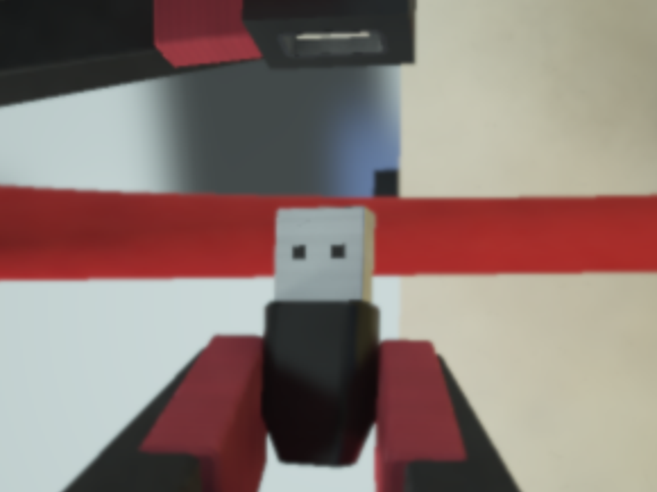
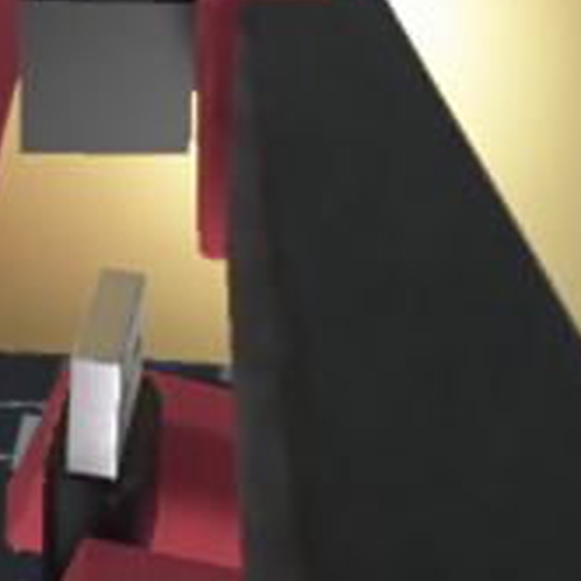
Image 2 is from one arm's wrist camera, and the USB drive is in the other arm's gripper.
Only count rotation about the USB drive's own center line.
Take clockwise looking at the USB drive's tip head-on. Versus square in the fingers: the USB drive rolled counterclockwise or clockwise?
Clockwise
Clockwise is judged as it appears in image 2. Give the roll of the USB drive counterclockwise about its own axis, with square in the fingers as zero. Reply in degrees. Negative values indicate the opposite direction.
-17
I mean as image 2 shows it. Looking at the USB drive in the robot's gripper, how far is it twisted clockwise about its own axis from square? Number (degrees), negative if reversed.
17
